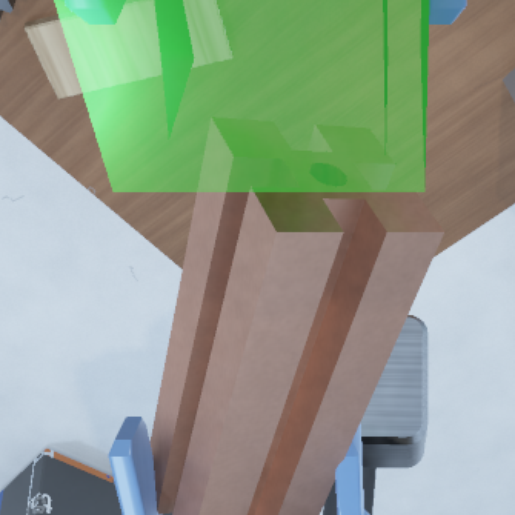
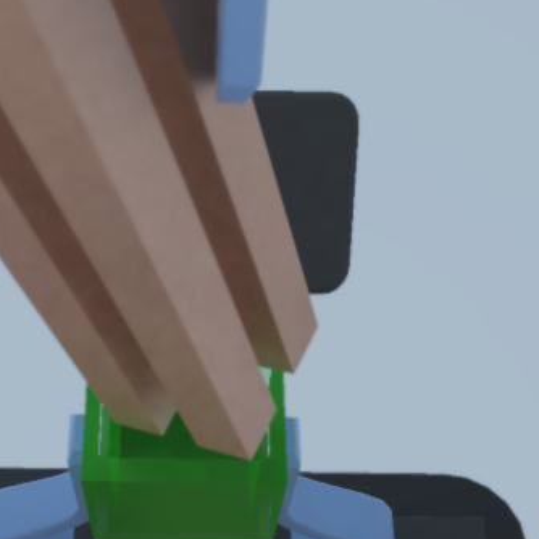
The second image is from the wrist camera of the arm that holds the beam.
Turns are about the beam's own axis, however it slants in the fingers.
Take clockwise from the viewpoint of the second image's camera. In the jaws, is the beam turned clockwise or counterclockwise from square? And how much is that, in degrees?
clockwise, 27.0°
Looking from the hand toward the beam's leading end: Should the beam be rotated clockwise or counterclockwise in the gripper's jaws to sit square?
counterclockwise
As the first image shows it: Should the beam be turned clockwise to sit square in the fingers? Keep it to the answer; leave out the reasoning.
yes
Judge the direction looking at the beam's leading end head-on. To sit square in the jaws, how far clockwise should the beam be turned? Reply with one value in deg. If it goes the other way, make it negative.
+27.0
